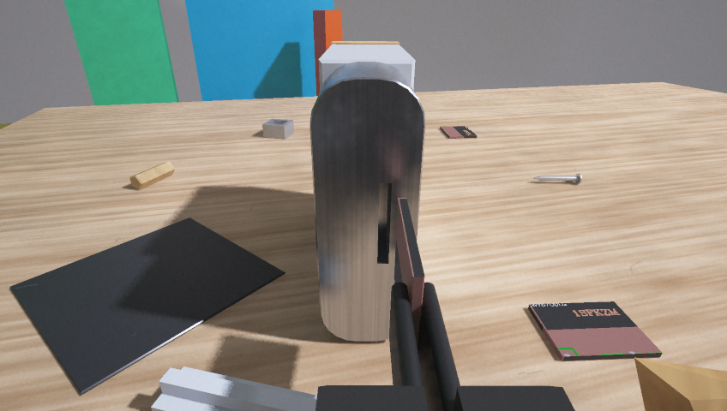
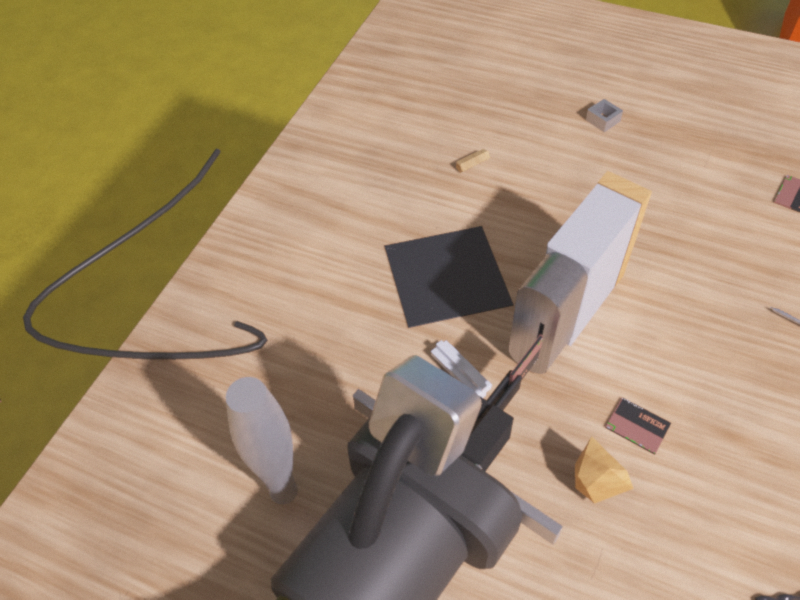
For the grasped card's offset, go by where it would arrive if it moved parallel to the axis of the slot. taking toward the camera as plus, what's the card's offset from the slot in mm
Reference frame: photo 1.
-1.0 mm
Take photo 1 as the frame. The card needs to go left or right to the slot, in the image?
Left
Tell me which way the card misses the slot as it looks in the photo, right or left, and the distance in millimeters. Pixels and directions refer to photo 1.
Right, 3.6 millimeters
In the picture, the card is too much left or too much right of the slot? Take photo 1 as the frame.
Too much right
